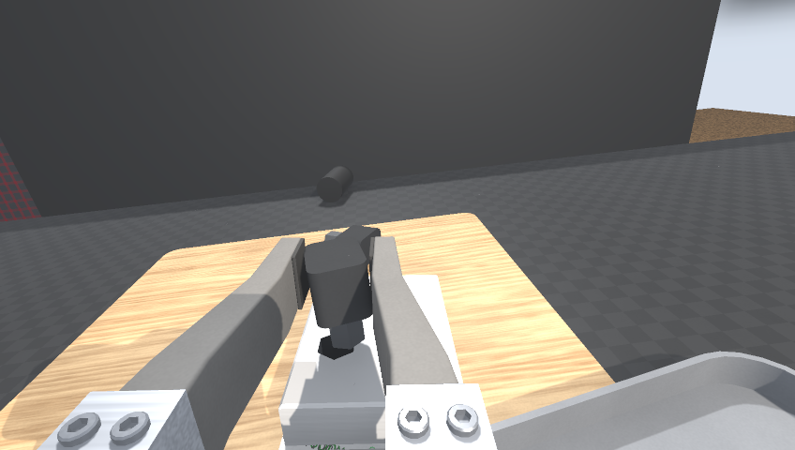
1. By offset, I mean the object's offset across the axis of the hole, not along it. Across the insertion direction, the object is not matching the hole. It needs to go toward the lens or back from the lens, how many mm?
Back from the lens, 1.8 mm.
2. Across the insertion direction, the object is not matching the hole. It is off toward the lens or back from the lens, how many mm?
Toward the lens, 1.8 mm.
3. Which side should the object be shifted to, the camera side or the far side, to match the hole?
The far side, 1.8 mm.
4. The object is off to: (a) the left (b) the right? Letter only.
b
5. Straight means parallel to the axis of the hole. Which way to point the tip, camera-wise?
Away from the camera.
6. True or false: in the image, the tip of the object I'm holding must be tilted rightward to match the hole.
False
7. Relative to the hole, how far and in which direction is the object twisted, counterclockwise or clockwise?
It's twisted 15° counterclockwise.
